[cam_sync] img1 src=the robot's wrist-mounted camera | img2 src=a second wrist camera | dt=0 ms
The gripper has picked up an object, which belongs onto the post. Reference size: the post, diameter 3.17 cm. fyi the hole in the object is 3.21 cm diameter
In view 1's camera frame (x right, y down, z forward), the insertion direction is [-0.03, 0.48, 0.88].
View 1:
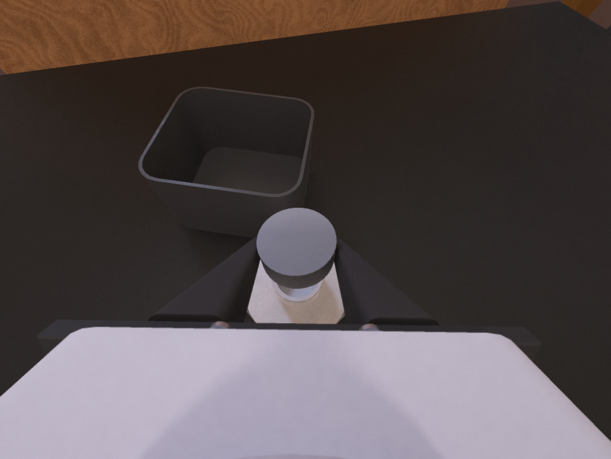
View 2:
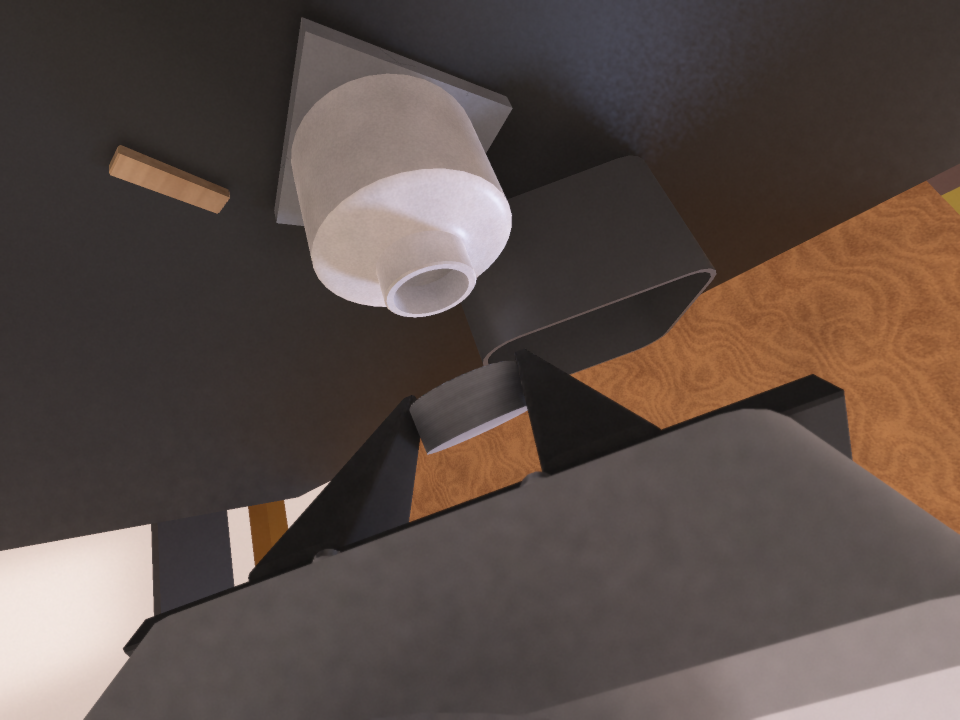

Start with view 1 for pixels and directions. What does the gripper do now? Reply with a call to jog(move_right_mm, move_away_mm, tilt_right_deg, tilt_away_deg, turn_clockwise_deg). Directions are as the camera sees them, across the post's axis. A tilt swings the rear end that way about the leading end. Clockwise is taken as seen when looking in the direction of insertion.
jog(-0.1, 0.0, 4, -7, 0)
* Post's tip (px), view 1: (297, 275)
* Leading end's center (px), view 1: (298, 254)
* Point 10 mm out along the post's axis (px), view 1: (297, 270)
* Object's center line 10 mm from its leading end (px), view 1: (296, 243)
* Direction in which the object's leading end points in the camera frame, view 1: [0.03, 0.58, 0.81]
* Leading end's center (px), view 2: (463, 386)
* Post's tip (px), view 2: (432, 292)
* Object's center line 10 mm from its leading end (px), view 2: (476, 417)
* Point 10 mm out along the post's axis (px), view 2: (440, 318)
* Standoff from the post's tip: 34.4 mm
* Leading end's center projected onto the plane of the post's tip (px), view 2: (431, 293)
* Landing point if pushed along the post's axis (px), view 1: (297, 275)
